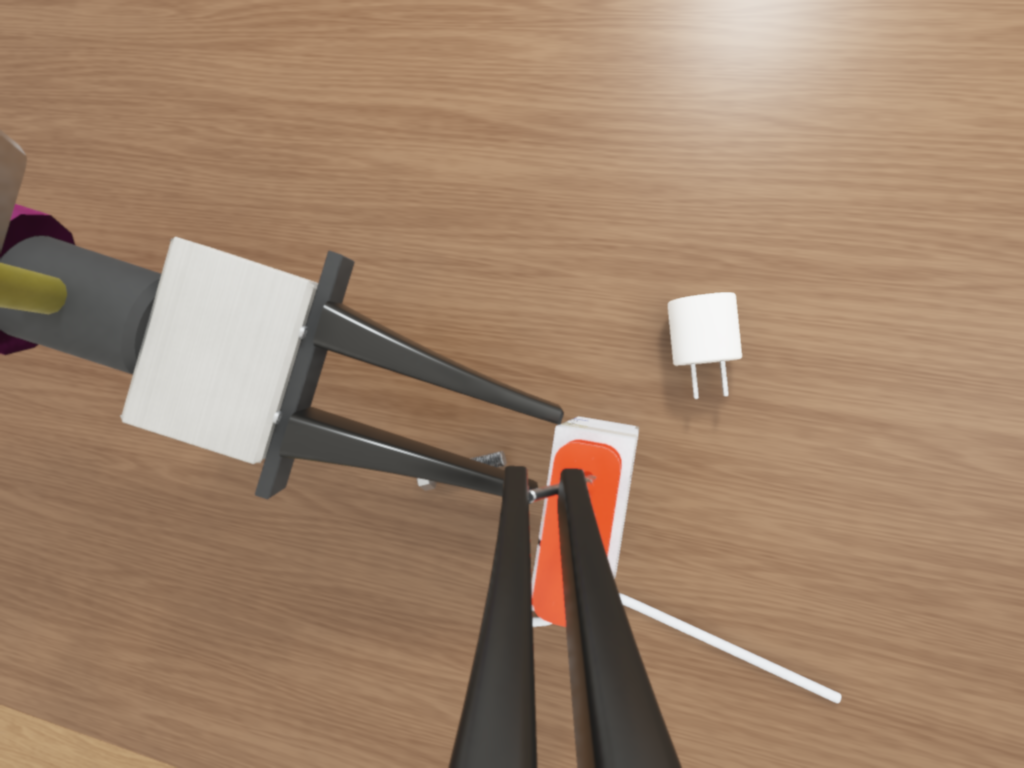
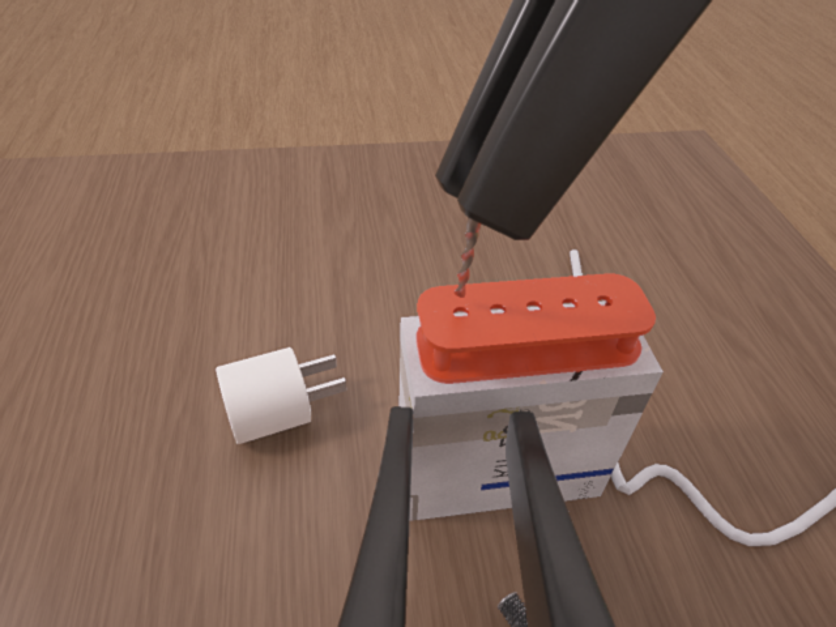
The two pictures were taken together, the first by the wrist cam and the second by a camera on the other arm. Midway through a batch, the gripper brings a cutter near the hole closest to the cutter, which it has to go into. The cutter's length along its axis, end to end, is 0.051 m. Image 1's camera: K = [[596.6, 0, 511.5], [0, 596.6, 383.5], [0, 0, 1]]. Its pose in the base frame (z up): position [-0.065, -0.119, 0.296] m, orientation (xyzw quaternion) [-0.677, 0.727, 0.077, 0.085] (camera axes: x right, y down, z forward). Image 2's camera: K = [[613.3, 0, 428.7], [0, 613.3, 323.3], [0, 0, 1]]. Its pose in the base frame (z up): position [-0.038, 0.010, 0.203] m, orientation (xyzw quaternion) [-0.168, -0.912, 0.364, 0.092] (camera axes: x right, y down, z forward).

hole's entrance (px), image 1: (587, 477)
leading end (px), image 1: (592, 479)
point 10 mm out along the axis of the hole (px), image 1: (584, 482)
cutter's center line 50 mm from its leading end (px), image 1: (530, 496)
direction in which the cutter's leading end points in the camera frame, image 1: [0.45, 0.05, 0.89]
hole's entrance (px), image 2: (461, 312)
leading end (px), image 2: (459, 294)
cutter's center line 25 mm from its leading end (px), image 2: (471, 236)
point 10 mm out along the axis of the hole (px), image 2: (464, 284)
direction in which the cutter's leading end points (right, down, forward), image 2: [-0.07, 0.50, 0.86]
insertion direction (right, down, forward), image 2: [-0.05, 0.69, 0.72]
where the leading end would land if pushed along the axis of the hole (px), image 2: (457, 306)
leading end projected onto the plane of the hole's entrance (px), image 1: (594, 477)
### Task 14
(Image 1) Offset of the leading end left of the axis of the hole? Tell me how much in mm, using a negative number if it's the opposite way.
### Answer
-2.4
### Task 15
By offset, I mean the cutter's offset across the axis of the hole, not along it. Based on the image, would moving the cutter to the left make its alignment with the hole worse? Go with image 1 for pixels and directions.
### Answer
No
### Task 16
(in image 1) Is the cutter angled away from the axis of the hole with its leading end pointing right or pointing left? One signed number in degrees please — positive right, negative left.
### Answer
13.7
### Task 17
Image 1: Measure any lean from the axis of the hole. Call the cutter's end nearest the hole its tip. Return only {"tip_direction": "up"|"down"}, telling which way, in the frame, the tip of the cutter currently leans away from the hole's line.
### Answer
{"tip_direction": "down"}
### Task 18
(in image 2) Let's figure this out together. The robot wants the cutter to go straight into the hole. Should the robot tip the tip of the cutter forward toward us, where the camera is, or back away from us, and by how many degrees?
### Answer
Forward toward us, 13.6 degrees.
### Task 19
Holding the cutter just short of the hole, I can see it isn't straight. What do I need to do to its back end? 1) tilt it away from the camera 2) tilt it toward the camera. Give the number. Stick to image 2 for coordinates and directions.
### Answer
1
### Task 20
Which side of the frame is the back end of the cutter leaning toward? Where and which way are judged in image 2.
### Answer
Right
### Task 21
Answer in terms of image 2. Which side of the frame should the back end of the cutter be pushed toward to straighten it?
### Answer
Left
